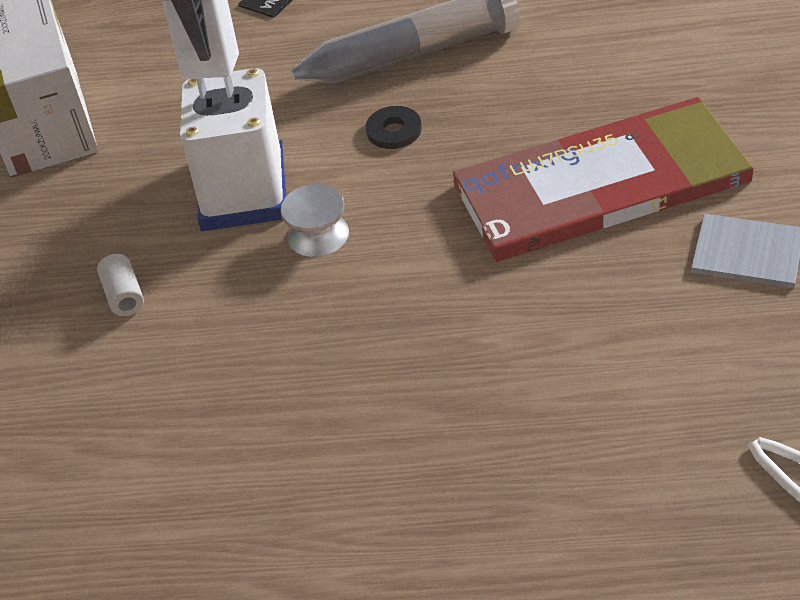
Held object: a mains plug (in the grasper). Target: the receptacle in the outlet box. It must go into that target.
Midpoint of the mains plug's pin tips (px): x=217, y=94
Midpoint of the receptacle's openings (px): x=222, y=100
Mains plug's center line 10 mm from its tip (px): x=213, y=75
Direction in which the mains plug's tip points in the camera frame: [0.11, 0.74, 0.66]
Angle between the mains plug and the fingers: 0°
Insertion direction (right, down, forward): [0.11, 0.75, 0.65]
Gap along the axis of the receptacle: 3 mm
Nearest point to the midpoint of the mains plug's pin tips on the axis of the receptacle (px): x=221, y=94
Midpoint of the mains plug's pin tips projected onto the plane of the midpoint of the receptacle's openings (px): x=218, y=101
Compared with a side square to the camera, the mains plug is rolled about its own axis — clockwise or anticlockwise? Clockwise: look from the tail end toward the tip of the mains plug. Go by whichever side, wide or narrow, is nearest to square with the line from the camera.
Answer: Clockwise
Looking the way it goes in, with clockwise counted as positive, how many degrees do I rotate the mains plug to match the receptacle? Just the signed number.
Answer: -12
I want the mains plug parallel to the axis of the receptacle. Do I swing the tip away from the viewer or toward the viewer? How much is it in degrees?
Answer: 1° toward
